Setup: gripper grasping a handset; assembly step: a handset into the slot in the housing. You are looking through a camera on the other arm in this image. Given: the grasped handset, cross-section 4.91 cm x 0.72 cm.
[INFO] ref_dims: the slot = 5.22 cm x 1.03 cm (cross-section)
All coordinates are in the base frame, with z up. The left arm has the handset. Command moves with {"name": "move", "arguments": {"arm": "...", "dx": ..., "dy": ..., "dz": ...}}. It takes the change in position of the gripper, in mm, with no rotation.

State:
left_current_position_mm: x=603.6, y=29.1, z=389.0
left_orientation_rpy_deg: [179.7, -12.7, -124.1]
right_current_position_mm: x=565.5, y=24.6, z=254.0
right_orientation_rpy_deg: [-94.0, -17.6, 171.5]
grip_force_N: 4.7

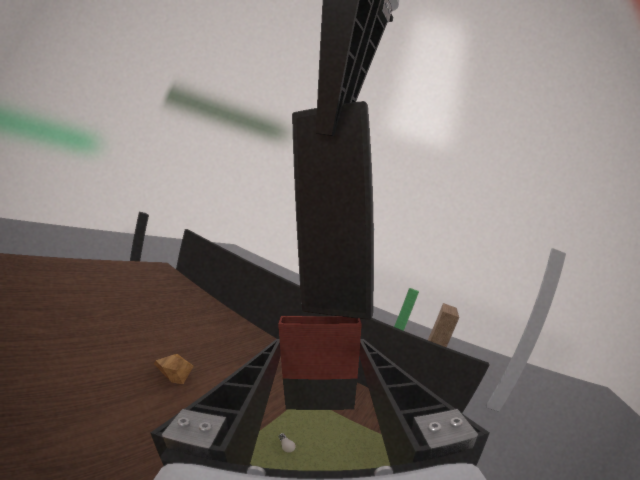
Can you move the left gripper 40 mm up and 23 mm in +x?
{"name": "move", "arguments": {"arm": "left", "dx": 23.0, "dy": 0.0, "dz": 40.0}}
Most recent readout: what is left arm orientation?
[179.7, -12.7, -124.1]
